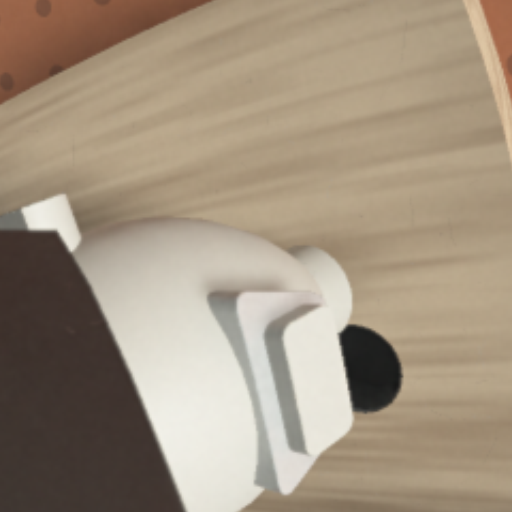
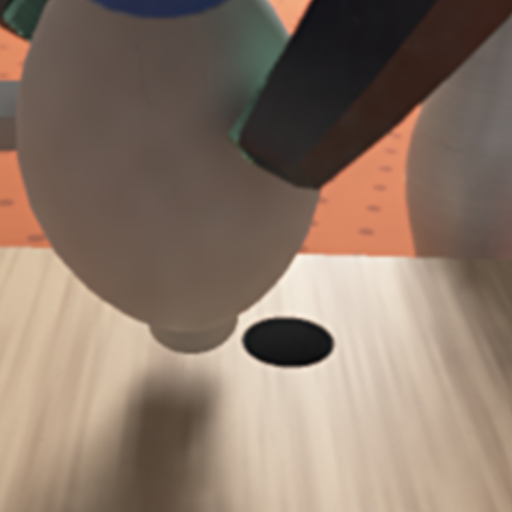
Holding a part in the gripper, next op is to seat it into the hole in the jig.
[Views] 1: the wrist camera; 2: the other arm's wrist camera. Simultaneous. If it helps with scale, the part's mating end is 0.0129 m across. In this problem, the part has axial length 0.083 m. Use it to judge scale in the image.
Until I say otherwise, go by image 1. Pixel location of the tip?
(315, 290)

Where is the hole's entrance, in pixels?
(356, 369)

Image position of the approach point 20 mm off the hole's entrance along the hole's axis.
(307, 443)

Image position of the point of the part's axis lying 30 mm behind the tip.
(146, 380)

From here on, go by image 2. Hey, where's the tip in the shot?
(193, 320)

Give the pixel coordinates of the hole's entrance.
(288, 341)

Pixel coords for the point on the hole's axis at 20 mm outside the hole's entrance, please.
(296, 223)

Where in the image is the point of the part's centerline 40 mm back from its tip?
(170, 91)

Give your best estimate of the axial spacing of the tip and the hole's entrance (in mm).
4.4 mm

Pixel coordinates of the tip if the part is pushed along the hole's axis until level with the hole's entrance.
(193, 345)

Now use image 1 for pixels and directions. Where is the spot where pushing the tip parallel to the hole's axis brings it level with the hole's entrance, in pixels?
(325, 278)

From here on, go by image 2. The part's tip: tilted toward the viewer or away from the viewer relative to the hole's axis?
Away

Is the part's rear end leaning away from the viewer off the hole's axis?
No

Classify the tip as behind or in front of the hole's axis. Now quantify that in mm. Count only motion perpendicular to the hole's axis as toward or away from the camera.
In front, 1.9 mm

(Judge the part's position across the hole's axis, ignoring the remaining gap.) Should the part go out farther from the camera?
Yes

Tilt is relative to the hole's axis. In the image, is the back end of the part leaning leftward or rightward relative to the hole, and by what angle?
Leftward, 2°

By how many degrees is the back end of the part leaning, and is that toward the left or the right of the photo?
2°, toward the left.

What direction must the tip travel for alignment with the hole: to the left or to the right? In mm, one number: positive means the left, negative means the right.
-14.0

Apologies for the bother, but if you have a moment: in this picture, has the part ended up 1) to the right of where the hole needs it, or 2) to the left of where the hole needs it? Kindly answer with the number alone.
2

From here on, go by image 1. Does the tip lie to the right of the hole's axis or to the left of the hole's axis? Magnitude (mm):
Left, 11.2 mm

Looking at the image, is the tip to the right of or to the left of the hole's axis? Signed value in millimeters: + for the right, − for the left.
-11.2

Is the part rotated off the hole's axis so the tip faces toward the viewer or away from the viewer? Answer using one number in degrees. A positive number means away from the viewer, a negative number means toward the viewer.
-11

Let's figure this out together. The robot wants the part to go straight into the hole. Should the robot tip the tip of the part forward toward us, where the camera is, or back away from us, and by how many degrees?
Back away from us, 11 degrees.
